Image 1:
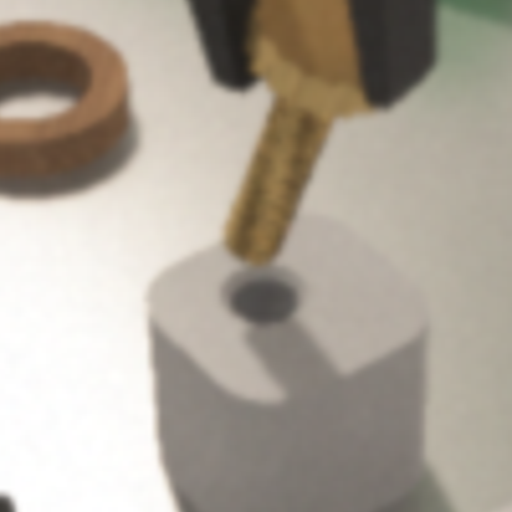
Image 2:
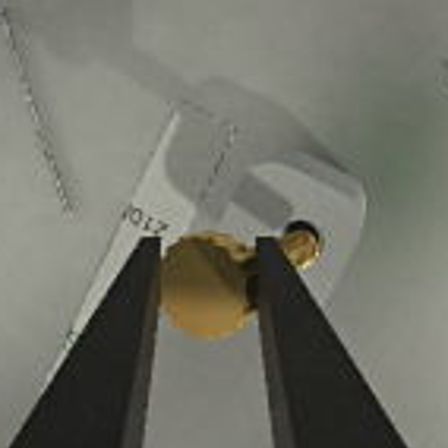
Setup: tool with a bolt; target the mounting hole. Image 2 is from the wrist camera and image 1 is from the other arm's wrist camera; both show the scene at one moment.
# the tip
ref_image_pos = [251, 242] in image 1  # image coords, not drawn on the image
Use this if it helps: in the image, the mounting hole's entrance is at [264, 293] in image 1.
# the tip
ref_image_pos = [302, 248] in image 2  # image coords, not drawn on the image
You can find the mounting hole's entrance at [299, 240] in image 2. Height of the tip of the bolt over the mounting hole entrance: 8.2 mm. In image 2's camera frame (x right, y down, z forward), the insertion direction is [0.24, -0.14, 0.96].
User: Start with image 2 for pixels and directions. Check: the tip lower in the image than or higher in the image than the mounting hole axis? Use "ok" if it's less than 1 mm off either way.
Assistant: ok
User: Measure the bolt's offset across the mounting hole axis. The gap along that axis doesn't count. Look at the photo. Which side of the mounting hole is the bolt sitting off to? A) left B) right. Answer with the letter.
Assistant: B
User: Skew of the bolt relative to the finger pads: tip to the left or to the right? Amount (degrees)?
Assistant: right, 32 deg
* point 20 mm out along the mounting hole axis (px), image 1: [261, 174]
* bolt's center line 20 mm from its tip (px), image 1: [290, 143]
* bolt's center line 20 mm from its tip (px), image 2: [259, 265]
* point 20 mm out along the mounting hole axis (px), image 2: [287, 261]
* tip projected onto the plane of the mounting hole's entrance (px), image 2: [306, 239]
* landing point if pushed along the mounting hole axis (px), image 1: [252, 290]
